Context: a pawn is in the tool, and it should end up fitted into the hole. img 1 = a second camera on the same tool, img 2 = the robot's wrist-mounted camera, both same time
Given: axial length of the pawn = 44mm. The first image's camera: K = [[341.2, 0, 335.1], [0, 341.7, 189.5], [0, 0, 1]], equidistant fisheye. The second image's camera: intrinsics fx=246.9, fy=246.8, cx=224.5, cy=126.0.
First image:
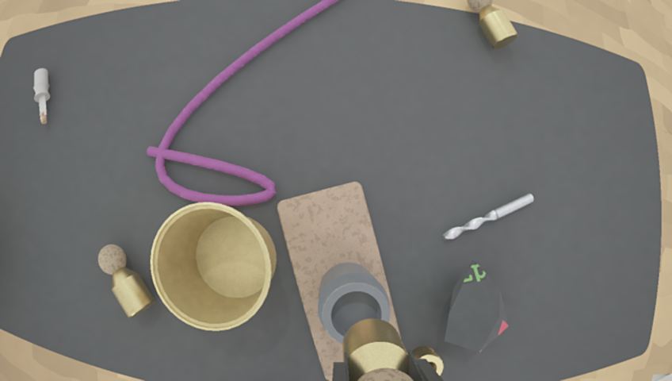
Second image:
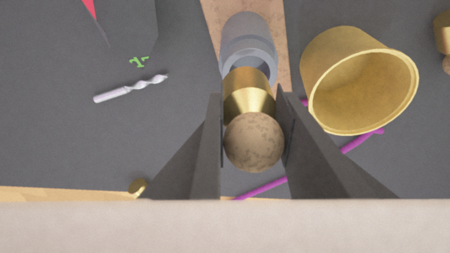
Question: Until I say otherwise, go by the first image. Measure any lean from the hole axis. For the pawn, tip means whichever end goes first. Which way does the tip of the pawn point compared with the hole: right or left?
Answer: Right

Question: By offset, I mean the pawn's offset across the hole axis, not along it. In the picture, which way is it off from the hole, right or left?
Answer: right

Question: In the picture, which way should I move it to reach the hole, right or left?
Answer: left

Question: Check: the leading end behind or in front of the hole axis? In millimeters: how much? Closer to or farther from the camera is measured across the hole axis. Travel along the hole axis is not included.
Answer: 5.7 mm behind

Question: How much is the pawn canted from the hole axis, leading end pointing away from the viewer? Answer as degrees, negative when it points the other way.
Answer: -4

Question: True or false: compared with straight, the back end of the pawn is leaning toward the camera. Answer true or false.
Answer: false
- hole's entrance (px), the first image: (356, 315)
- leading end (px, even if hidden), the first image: (371, 344)
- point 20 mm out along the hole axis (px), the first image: (361, 331)
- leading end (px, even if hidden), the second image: (244, 89)
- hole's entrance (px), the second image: (249, 75)
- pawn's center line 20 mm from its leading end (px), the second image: (248, 114)
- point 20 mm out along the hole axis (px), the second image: (251, 98)
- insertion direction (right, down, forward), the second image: [0.02, -0.65, 0.76]
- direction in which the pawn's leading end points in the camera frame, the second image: [-0.01, -0.57, 0.82]
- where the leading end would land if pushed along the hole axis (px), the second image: (243, 66)
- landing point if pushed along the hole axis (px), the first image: (364, 326)

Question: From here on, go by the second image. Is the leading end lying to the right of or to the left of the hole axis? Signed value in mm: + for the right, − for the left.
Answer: -2.6

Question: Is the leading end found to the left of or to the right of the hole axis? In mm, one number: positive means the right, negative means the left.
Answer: -2.6

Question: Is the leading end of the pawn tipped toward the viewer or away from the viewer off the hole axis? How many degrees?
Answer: 5 deg away

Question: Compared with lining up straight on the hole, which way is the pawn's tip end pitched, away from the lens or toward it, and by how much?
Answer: Away from the lens, 5°
